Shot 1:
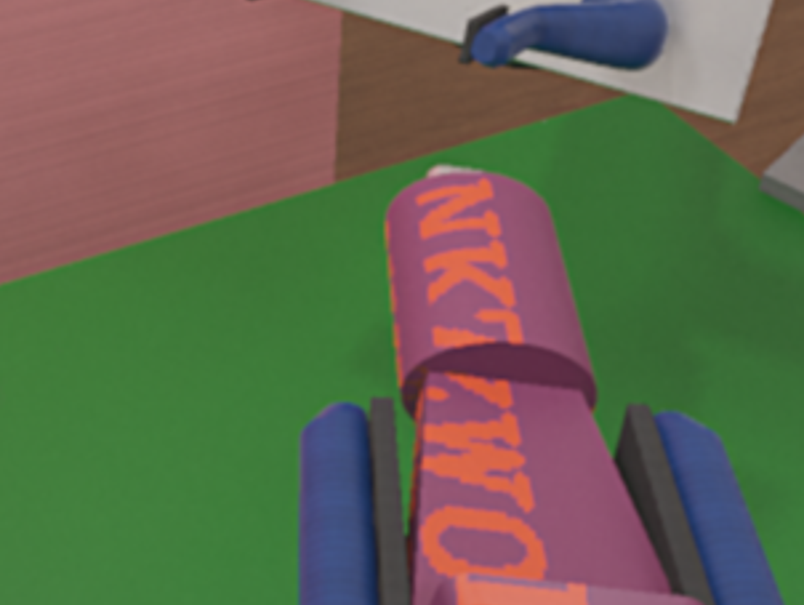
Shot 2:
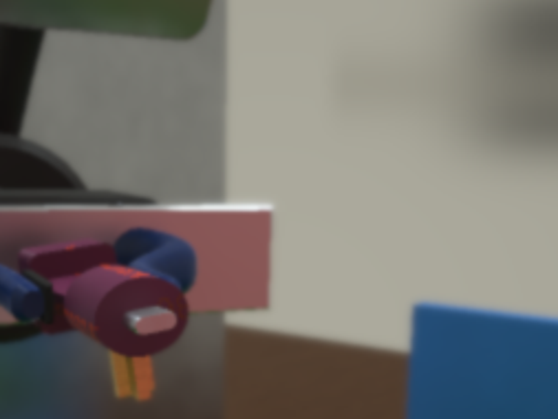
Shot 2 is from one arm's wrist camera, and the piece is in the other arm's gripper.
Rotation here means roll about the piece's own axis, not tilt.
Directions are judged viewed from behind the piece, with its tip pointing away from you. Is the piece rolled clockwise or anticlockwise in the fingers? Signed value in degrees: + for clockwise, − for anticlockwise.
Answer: +8
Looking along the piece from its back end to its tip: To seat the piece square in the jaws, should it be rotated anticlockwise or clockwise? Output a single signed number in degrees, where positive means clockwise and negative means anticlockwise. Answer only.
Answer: -8
